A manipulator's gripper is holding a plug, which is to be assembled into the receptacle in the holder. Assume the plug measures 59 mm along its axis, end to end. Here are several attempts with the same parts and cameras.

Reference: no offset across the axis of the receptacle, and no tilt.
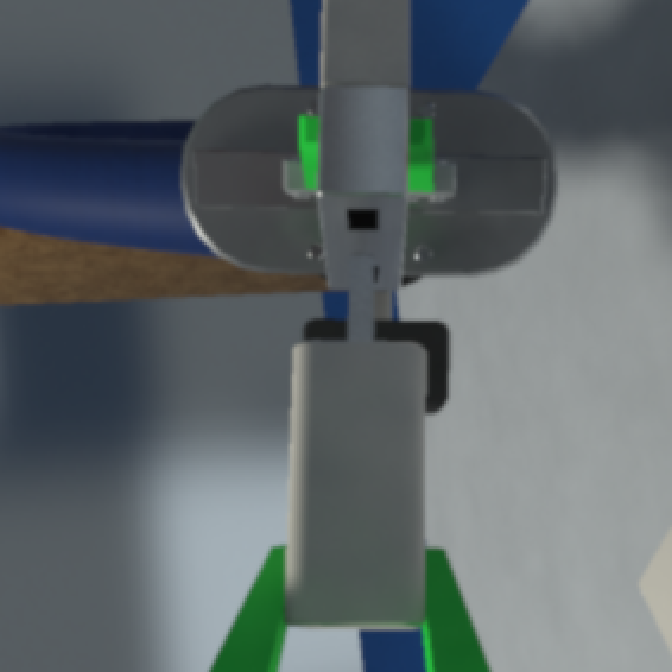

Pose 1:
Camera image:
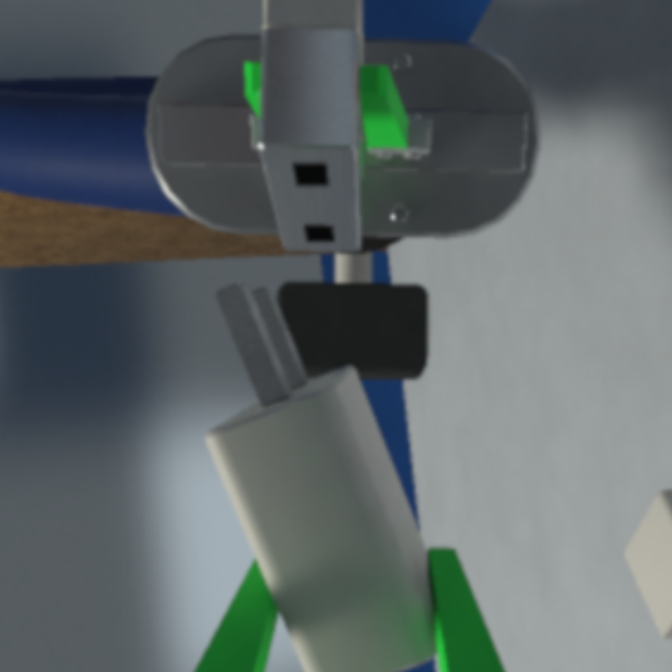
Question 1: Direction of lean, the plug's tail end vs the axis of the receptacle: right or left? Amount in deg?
24° right
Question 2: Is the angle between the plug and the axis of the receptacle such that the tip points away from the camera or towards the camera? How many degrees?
16° towards
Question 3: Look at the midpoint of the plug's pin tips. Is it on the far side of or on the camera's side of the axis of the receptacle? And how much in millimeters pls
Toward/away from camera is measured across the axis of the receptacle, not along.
5.1 mm to the camera's side
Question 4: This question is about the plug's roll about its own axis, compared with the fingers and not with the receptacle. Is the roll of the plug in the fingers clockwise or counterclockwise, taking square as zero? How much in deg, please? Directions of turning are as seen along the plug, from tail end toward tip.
2° counterclockwise
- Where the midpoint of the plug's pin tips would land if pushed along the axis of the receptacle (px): [248, 187]

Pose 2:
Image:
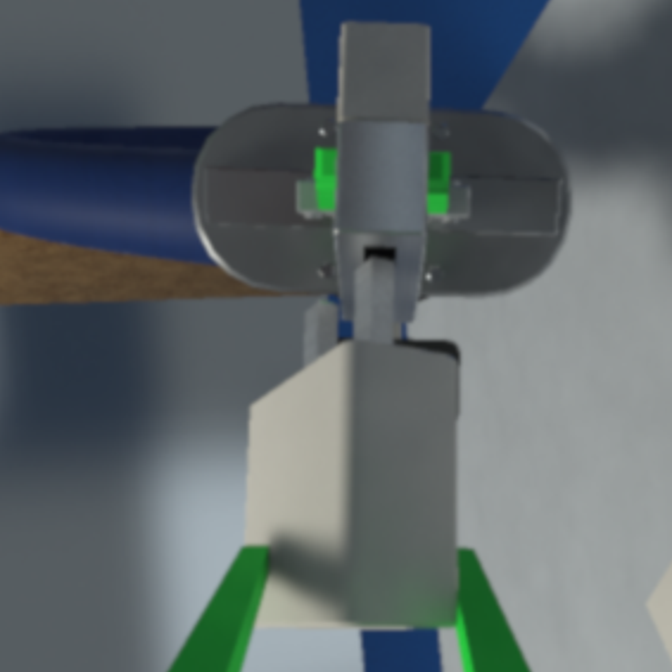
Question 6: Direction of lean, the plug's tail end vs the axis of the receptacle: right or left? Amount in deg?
1° right
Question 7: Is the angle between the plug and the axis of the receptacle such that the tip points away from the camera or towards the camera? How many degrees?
0°
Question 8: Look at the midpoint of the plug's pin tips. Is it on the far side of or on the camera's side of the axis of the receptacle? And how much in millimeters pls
1.4 mm to the far side
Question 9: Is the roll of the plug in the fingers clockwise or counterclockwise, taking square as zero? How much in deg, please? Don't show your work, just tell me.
27° clockwise
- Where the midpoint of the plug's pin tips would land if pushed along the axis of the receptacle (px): [346, 285]

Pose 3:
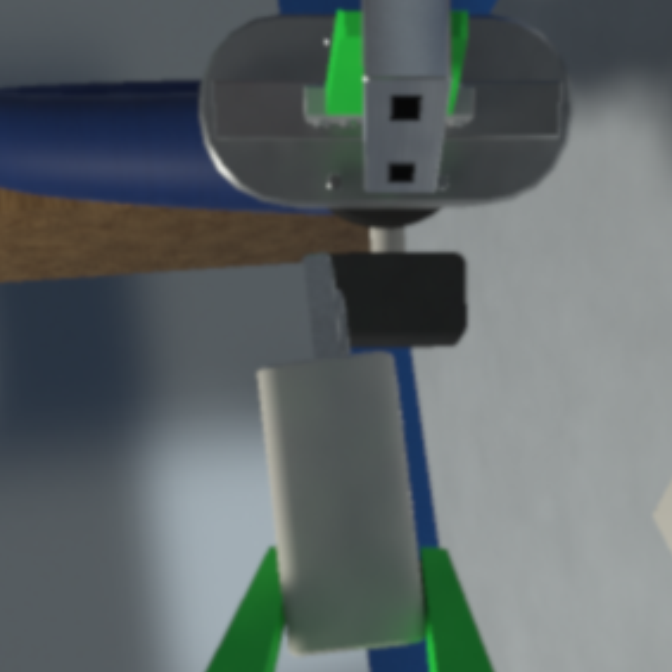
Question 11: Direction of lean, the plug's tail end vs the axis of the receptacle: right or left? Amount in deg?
6° right
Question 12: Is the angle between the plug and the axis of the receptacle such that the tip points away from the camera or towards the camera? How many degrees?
6° towards
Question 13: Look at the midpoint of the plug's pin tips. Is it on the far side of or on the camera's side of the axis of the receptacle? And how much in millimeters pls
6.5 mm to the camera's side
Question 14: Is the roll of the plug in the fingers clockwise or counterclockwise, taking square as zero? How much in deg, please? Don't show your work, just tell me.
3° counterclockwise
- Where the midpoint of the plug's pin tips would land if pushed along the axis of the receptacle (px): [324, 122]

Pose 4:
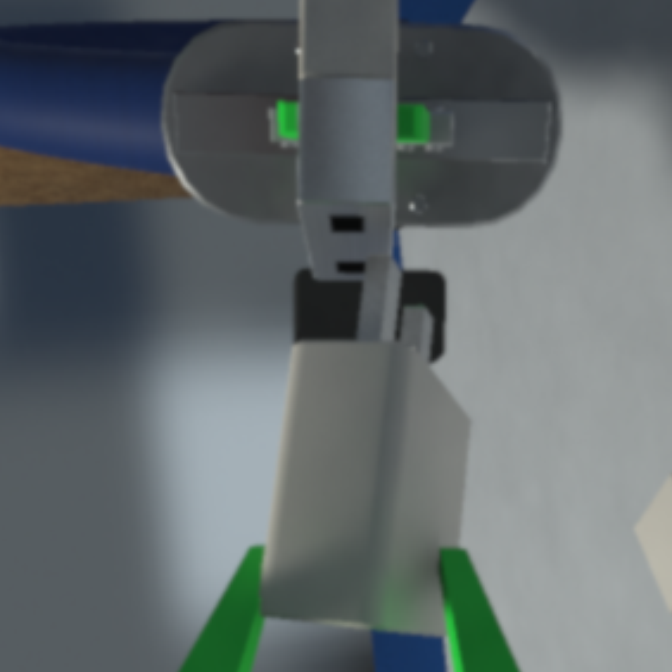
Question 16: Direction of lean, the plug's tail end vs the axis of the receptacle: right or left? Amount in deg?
6° left
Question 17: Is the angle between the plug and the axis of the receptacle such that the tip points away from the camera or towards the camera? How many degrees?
6° away
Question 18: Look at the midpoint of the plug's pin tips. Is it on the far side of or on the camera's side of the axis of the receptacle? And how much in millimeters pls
7.9 mm to the far side
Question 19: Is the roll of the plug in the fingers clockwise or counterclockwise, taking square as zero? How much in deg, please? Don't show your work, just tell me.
18° counterclockwise
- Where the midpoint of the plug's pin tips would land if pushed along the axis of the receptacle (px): [403, 263]

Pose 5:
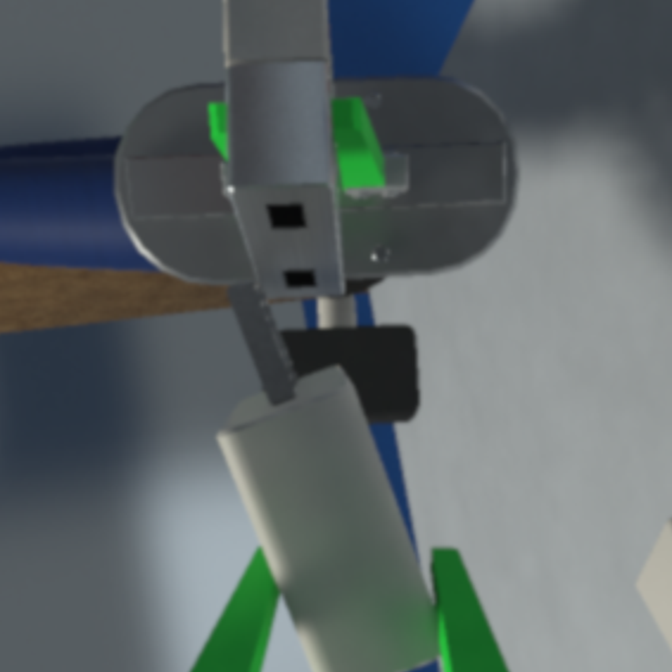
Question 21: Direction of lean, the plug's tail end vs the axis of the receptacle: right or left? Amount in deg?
19° right
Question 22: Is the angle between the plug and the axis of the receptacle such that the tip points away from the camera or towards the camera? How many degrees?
21° towards
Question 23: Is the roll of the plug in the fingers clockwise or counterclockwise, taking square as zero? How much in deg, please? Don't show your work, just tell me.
5° clockwise
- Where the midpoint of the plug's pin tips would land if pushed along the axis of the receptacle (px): [243, 252]

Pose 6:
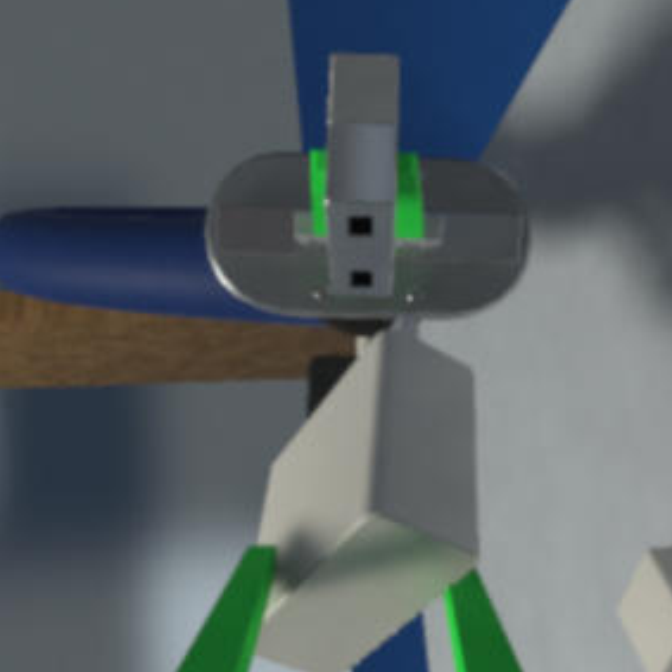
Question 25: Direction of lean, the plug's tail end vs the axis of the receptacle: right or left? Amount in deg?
3° left
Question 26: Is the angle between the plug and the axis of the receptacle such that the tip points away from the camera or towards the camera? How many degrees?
25° away
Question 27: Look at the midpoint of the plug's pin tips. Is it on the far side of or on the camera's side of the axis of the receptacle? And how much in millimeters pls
6.6 mm to the camera's side
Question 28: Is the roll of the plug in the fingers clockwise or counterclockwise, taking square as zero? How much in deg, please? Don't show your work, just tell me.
31° clockwise
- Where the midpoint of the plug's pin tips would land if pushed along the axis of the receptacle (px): [376, 238]

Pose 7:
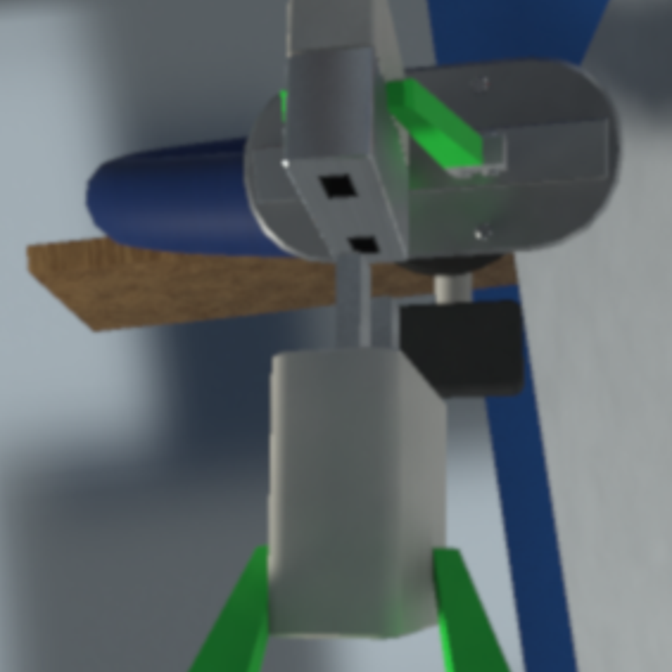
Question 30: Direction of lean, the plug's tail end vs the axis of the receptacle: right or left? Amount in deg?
1° right
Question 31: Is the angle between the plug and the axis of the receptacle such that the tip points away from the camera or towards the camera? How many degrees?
4° towards
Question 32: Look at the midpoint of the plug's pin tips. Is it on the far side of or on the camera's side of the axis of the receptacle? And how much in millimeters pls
0.7 mm to the camera's side
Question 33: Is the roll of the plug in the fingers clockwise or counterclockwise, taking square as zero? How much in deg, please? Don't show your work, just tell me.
14° counterclockwise
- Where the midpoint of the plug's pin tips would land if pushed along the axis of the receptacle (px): [371, 216]
